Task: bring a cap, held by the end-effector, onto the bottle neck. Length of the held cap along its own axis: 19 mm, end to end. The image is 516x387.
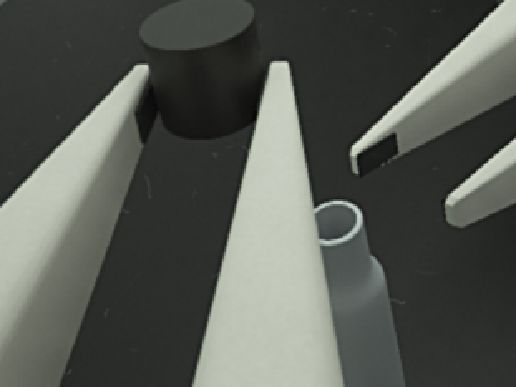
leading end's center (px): (215, 107)
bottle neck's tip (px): (332, 221)
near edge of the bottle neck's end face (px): (339, 242)
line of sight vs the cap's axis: 57°
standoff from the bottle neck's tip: 0.0453 m
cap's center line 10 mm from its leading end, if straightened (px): (202, 63)
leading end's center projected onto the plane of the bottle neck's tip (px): (265, 276)

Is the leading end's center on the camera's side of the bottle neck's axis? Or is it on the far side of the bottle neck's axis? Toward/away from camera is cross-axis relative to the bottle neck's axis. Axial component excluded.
camera's side

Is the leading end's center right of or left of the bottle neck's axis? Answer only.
left

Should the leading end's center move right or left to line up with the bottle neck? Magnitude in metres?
0.0174 m right

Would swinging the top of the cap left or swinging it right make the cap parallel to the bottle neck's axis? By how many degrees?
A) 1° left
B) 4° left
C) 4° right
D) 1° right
B
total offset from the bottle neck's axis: 0.0199 m
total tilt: 4°
